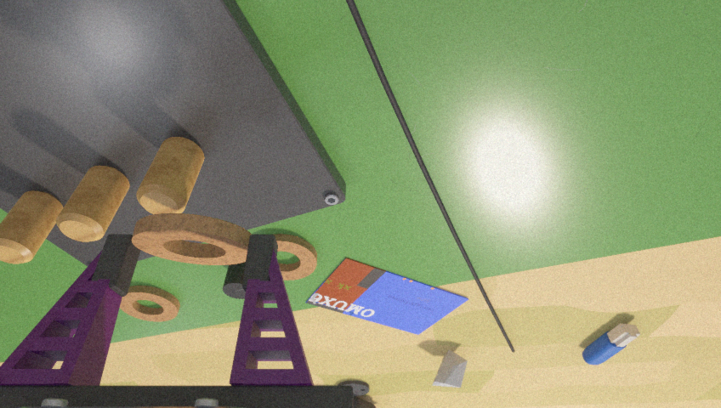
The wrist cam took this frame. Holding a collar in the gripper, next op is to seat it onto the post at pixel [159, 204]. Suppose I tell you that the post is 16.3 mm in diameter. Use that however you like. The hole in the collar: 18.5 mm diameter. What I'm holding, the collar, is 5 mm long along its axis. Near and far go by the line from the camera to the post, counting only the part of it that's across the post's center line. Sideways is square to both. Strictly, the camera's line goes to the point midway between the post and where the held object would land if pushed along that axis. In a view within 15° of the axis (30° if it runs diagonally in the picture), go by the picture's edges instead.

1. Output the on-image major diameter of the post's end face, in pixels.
39
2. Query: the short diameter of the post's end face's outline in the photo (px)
22
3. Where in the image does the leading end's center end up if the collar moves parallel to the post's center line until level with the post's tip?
[210, 198]
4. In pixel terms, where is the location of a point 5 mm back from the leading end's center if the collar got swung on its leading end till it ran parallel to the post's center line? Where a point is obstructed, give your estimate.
[193, 246]
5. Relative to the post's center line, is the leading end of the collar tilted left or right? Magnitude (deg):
9 degrees left
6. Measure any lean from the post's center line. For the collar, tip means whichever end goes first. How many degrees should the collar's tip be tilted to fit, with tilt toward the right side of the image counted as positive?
9°
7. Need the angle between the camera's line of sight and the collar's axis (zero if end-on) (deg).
72
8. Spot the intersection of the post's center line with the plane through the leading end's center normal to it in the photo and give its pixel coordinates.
[143, 240]
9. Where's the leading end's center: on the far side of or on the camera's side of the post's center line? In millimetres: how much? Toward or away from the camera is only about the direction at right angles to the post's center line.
12 mm to the camera's side
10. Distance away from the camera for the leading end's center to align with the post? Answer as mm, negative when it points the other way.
12
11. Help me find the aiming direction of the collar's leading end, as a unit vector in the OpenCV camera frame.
[0.02, -0.91, 0.40]
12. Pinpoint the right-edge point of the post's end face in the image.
[177, 211]
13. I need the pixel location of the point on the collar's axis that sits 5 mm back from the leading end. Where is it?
[194, 249]
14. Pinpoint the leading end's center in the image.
[197, 234]
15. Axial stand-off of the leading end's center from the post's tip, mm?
16 mm
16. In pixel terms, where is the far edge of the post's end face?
[155, 215]
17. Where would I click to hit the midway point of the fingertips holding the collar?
[195, 239]
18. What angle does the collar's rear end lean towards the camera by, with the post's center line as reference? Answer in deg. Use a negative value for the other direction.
-18
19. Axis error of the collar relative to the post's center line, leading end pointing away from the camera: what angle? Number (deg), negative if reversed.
-18
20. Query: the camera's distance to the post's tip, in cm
16.3 cm
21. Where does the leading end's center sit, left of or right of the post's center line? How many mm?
14 mm right
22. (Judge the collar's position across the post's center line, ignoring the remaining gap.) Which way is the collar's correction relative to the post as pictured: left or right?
Left
